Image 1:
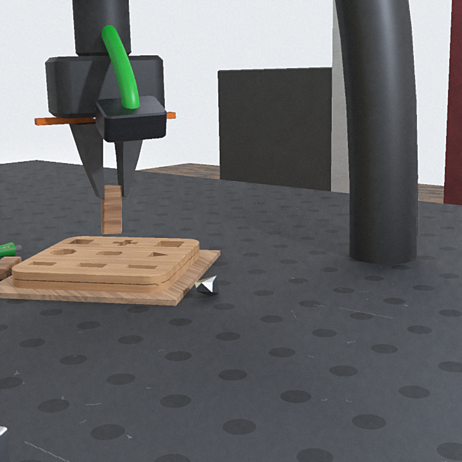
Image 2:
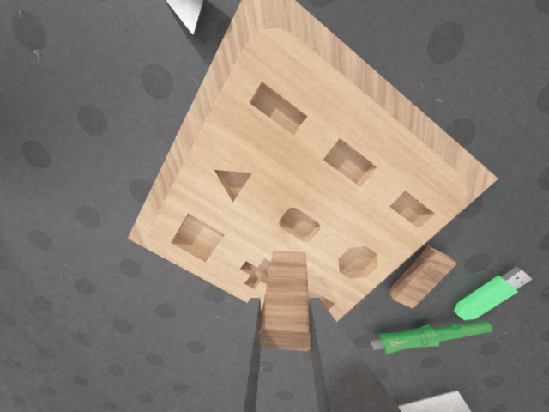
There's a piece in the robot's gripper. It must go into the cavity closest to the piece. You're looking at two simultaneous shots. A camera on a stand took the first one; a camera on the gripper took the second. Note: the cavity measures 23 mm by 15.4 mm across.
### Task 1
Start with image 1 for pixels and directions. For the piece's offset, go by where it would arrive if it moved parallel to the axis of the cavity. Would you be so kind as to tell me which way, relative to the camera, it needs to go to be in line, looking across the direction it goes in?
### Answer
Toward the camera
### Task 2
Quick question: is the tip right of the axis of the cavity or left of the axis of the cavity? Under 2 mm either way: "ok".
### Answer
right
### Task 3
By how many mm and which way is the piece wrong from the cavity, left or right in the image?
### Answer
3.0 mm right
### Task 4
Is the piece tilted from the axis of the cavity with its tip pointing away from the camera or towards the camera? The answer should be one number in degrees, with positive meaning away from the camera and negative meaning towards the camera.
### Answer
-3
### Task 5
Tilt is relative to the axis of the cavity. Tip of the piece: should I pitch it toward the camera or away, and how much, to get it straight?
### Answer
Away, 3°
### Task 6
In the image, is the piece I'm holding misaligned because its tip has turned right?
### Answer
No
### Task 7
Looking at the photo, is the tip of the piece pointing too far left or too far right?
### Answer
It's pointing too far left.
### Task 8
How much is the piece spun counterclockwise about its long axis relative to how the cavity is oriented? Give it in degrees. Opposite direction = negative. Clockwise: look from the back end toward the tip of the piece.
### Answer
36
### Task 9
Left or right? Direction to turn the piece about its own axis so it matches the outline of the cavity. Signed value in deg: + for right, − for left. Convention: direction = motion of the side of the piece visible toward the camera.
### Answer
-36
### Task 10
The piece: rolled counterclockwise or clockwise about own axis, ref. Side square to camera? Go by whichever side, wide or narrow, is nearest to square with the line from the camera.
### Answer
counterclockwise
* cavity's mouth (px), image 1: (109, 253)
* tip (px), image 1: (111, 233)
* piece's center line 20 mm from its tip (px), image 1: (111, 211)
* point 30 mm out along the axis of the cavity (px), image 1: (107, 221)
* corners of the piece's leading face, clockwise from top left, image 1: (100, 232), (119, 231), (122, 233), (103, 234)
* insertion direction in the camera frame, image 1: [0.02, 0.98, 0.21]
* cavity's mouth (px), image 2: (299, 225)
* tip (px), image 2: (289, 259)
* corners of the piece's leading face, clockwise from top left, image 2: (272, 250), (306, 251), (305, 267), (273, 266)
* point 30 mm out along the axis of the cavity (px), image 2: (304, 255)
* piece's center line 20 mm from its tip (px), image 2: (287, 287)
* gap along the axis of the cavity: 0.0161 m
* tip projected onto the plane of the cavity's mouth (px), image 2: (288, 243)
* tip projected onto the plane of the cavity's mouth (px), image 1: (112, 249)
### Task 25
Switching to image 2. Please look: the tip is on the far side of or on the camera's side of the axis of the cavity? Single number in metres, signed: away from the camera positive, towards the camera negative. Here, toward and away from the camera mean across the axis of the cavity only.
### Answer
0.0116
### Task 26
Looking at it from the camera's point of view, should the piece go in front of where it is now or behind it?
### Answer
front
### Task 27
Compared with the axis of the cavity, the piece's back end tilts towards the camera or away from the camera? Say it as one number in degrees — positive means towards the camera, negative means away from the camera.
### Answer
-2
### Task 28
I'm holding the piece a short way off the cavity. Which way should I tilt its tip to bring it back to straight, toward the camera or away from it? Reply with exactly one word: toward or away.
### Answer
away
